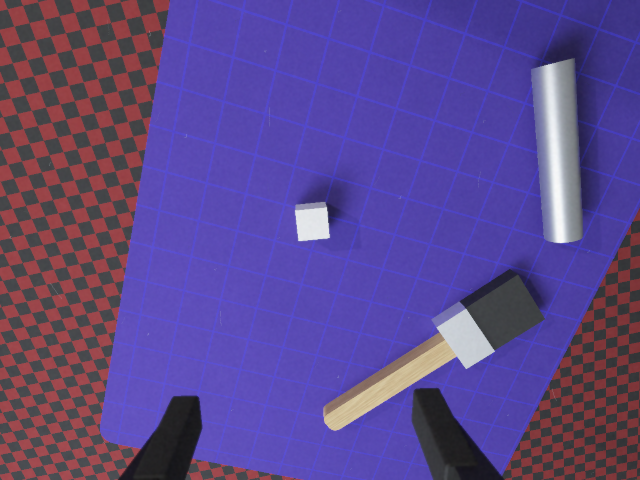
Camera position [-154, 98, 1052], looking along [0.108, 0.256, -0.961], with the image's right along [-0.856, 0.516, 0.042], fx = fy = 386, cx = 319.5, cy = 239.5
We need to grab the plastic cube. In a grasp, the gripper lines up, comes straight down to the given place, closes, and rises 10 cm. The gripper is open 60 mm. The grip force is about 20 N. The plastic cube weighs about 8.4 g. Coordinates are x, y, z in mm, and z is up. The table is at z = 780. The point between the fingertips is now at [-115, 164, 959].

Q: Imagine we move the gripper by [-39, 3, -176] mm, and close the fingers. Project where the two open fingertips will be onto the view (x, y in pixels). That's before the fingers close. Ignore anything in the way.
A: [311, 215] and [395, 214]

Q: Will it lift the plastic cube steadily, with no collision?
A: No
